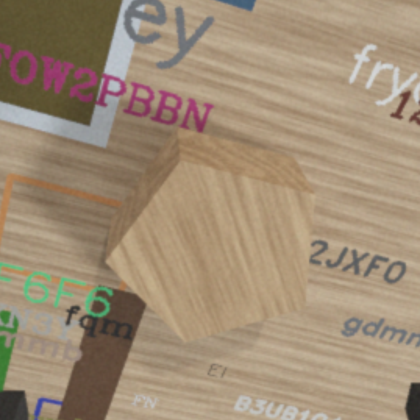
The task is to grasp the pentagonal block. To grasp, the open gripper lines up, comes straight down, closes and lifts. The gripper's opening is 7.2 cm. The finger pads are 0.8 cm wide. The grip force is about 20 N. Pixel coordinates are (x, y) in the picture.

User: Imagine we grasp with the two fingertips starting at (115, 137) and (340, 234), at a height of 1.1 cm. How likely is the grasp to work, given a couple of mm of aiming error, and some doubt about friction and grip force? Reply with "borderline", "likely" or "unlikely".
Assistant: likely
